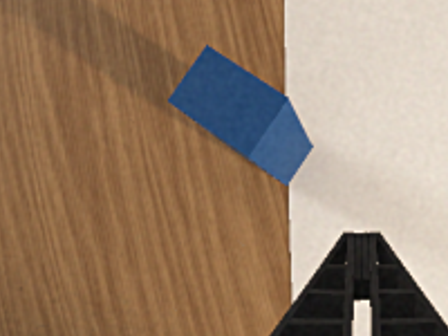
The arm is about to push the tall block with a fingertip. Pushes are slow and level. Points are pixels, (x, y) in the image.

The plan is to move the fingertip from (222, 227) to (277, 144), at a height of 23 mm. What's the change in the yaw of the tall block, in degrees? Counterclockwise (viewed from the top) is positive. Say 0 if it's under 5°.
39
